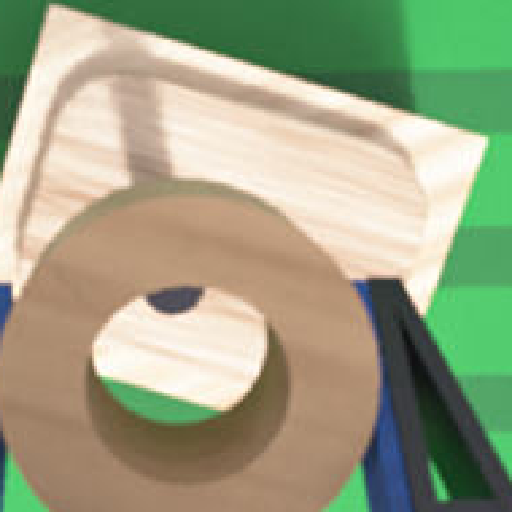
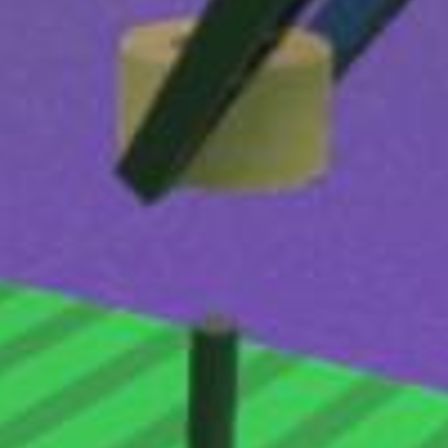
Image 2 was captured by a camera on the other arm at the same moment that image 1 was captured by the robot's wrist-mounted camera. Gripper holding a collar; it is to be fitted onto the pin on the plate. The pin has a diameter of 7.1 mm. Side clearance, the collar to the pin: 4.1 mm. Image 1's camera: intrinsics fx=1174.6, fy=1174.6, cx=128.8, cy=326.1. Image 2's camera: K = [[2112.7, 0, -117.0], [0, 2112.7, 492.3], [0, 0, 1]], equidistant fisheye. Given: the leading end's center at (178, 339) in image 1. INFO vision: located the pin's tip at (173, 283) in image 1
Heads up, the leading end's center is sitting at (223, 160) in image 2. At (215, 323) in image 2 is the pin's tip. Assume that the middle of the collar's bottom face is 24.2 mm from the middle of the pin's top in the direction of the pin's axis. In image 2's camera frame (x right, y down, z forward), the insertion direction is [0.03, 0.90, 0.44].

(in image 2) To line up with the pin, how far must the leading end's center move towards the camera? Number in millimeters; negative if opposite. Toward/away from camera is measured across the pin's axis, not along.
-0.6
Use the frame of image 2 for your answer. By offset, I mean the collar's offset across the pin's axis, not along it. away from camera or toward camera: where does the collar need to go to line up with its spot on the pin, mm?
away from camera, 0.6 mm
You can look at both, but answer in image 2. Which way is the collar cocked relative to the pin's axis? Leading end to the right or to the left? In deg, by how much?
0°
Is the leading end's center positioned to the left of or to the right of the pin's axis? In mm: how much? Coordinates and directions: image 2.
right, 0.4 mm
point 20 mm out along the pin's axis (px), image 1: (180, 321)
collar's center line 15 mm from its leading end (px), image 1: (186, 382)
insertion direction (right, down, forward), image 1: [0.00, -0.21, 0.98]
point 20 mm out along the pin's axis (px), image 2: (219, 188)
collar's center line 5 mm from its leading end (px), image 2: (224, 125)
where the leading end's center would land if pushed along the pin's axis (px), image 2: (218, 325)
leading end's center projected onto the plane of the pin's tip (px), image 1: (170, 290)
